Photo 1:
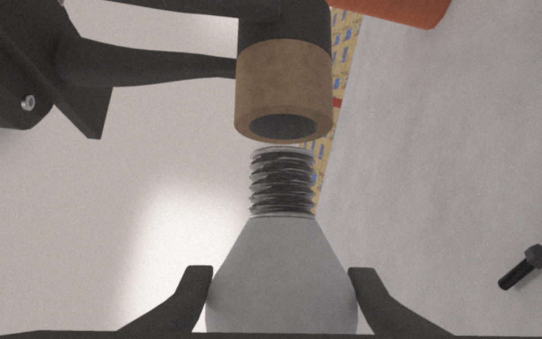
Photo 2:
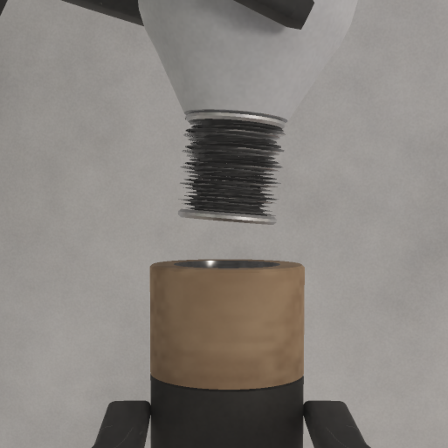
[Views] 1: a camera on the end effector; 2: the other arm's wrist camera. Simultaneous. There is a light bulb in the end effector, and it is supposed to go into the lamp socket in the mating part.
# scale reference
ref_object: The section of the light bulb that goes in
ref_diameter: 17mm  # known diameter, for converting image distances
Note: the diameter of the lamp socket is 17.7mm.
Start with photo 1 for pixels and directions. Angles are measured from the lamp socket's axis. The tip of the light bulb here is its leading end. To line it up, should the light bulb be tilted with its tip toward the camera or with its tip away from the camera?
Tilt it 5° with its tip away from the camera.
